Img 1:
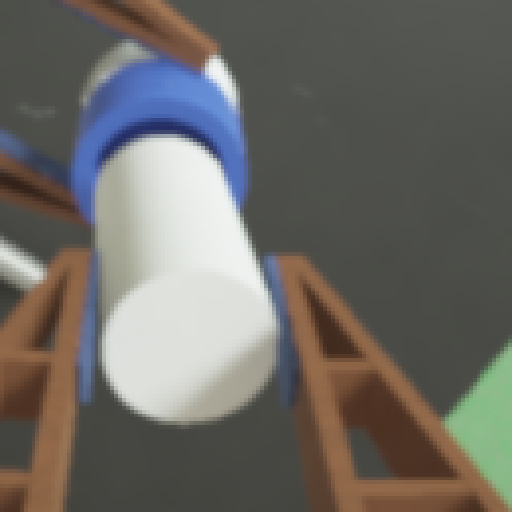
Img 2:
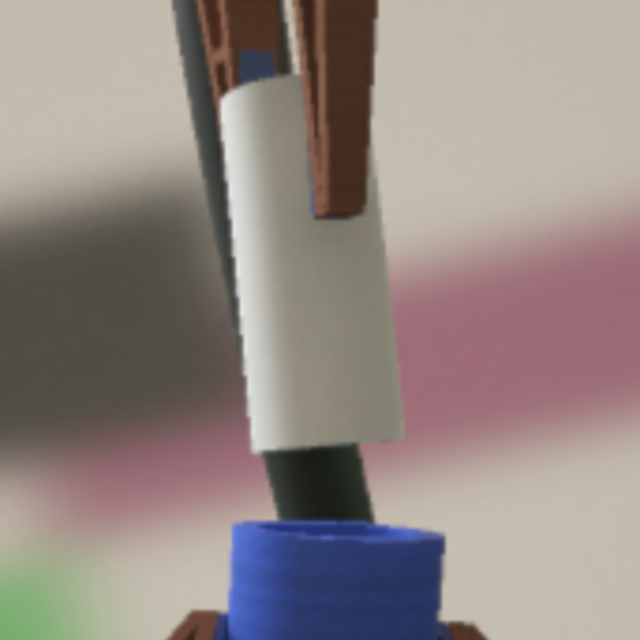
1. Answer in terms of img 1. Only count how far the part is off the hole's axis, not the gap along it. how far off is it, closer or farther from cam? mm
closer, 2.0 mm
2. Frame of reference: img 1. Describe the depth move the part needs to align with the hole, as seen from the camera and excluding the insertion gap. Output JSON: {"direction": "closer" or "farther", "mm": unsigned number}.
{"direction": "farther", "mm": 2.0}
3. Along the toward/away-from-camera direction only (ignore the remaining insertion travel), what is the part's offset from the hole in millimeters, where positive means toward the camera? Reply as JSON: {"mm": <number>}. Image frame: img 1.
{"mm": 2.0}
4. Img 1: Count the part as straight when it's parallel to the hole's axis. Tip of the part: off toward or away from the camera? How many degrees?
Away, 7°
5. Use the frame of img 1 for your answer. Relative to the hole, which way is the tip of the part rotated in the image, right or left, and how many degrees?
Left, 4 degrees
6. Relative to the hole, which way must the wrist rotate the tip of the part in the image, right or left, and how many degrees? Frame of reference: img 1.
Right, 4 degrees
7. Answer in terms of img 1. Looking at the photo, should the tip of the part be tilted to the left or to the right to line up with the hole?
To the right.
